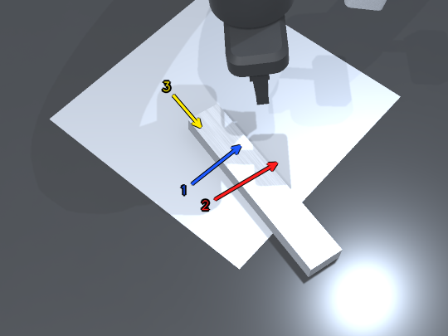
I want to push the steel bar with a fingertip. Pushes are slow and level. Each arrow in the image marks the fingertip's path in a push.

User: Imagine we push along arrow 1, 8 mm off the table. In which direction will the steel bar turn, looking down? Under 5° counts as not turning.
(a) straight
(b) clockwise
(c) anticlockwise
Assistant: b
